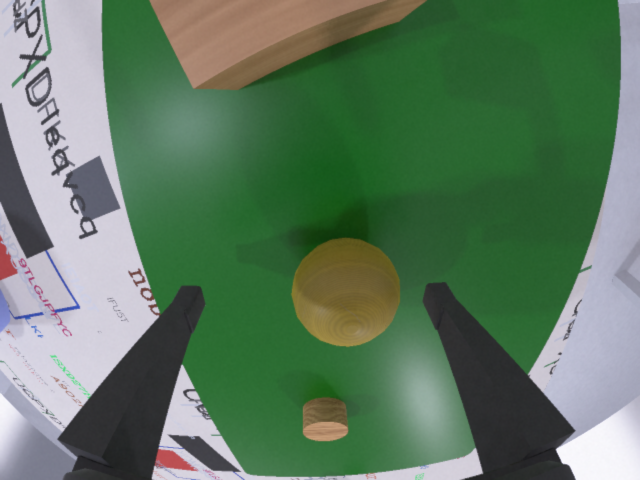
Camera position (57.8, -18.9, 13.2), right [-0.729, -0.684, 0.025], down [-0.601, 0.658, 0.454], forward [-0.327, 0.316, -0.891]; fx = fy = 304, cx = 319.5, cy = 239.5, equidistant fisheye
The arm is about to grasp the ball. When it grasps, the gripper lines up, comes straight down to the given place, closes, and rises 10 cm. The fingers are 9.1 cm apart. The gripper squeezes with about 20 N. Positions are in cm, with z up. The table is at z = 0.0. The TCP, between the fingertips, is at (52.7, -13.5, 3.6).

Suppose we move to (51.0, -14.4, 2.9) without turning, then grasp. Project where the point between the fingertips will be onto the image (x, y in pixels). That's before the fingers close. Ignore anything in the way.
(358, 296)

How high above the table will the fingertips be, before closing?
2.9 cm

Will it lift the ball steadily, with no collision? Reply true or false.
true
